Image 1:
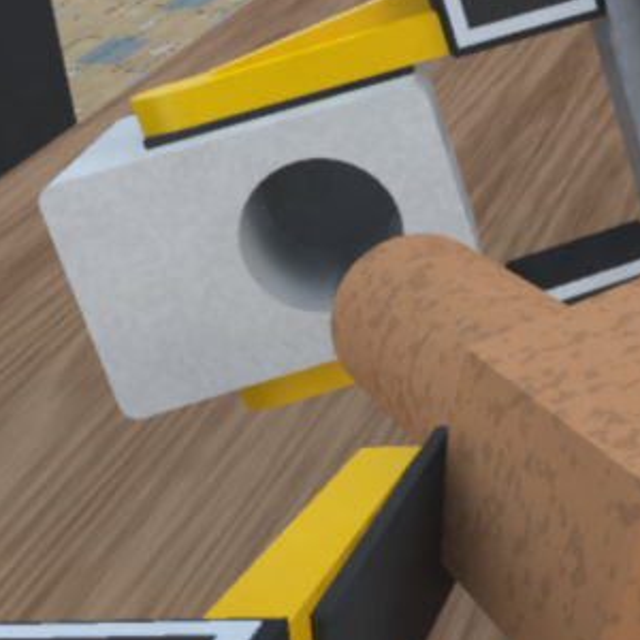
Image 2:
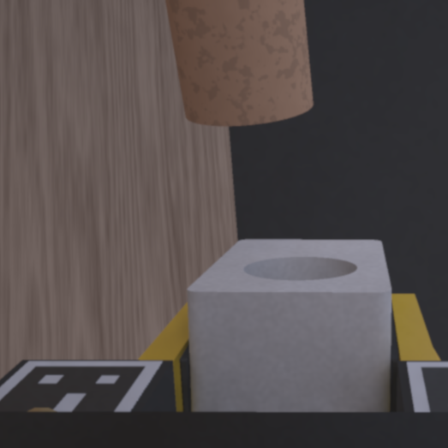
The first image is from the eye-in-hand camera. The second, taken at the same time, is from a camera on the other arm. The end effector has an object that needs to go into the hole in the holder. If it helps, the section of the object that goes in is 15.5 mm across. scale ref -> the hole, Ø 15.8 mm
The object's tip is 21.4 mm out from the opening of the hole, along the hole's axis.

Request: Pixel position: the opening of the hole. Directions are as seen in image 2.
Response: [300, 267]
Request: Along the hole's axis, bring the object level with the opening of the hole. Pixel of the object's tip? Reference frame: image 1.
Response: [415, 263]
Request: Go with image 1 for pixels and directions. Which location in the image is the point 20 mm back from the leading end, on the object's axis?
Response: [494, 377]
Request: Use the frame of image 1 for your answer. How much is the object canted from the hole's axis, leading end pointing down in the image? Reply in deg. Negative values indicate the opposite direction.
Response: 0
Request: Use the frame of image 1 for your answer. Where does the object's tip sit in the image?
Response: [418, 318]
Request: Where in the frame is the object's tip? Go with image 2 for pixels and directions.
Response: [250, 108]
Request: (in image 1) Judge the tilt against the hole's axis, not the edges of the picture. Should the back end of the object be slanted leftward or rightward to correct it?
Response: It should be slanted leftward.
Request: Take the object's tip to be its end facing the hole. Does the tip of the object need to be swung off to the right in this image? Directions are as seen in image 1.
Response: Yes.
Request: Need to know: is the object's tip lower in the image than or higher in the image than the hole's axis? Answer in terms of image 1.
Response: lower
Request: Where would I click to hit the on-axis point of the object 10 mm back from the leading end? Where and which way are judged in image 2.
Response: [238, 23]
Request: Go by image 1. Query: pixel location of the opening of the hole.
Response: [322, 236]
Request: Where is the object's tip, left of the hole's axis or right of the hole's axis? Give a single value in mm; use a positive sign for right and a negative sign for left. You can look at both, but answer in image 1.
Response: 8.8
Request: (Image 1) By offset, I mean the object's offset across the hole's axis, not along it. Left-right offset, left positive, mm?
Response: -8.8 mm
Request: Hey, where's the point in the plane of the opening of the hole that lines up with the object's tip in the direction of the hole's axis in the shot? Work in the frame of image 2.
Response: [253, 280]
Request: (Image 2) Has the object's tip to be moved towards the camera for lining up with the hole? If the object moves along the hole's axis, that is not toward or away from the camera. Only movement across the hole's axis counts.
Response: no
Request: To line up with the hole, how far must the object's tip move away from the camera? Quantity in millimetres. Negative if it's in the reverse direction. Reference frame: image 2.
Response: 7.0
